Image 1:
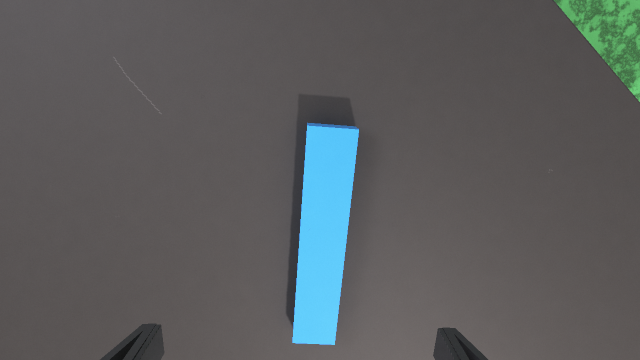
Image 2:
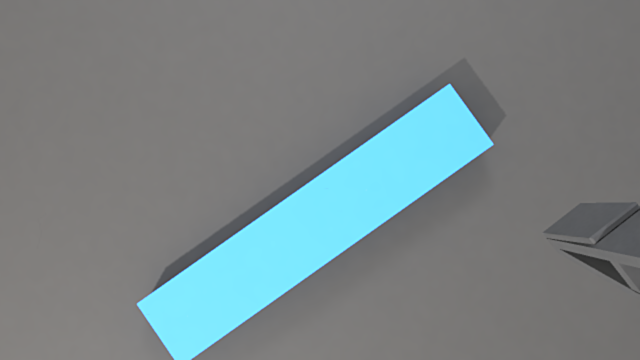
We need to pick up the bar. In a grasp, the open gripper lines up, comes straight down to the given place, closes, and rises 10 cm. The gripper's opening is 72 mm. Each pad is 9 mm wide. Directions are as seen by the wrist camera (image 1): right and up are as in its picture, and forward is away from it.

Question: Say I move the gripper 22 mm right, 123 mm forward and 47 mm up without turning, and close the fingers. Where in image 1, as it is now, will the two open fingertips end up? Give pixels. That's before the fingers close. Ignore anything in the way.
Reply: (290, 171) and (402, 175)

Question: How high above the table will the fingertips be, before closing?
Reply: 11 mm

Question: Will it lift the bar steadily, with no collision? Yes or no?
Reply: Yes

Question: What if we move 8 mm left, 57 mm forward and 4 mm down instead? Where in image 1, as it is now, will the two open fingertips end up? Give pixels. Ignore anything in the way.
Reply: (207, 283) and (371, 286)
